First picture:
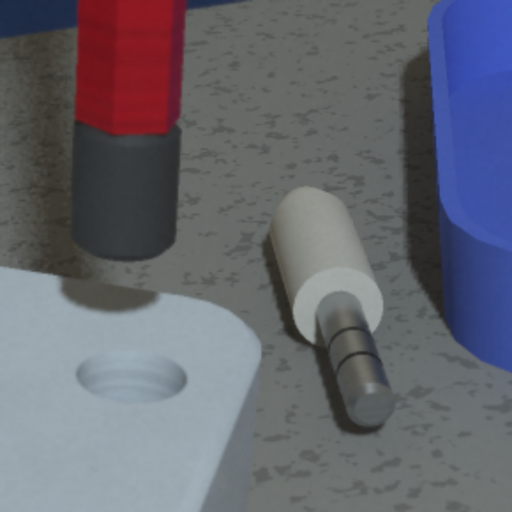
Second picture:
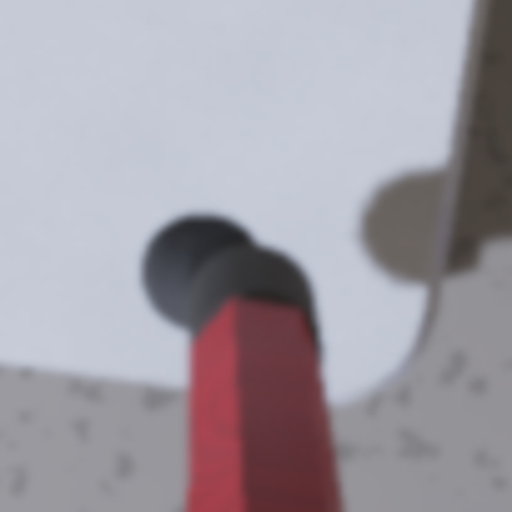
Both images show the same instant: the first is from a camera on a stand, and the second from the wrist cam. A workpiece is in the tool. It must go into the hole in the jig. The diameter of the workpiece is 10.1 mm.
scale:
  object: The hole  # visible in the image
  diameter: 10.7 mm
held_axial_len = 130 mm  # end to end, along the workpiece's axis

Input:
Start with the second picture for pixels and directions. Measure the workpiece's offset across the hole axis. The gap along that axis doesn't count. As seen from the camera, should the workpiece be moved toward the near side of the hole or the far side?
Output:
far

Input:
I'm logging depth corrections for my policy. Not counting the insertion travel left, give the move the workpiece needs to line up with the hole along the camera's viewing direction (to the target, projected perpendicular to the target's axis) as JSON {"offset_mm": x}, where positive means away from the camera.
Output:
{"offset_mm": 2.4}

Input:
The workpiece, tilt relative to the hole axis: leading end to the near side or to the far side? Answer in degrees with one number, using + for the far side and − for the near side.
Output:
+1

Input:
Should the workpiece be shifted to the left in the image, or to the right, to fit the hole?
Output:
It should be shifted to the left.

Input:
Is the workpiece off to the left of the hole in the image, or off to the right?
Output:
It's off to the right.

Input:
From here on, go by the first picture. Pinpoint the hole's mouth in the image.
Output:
(131, 376)

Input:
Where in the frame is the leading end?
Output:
(122, 245)

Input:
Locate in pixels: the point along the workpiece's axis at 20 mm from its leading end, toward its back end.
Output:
(131, 46)

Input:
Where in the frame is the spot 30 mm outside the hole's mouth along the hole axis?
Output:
(148, 89)

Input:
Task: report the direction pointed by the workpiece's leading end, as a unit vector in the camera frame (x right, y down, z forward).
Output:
[-0.13, 0.89, 0.44]

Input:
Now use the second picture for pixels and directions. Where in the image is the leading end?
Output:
(251, 301)

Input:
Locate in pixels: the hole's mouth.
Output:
(203, 273)

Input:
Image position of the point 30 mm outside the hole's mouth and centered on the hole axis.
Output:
(182, 413)

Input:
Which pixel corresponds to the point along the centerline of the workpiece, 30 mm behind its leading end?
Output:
(262, 450)

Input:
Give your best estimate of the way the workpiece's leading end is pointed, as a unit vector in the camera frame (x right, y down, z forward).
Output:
[-0.04, -0.22, 0.98]

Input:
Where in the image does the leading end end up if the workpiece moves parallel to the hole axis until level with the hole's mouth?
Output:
(255, 252)

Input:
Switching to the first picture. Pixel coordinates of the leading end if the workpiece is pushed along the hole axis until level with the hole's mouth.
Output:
(117, 353)

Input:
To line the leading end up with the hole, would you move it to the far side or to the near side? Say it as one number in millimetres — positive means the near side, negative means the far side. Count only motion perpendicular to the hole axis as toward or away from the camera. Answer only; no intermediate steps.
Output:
+4.5

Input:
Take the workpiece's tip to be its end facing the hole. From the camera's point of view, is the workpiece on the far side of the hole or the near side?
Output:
The far side
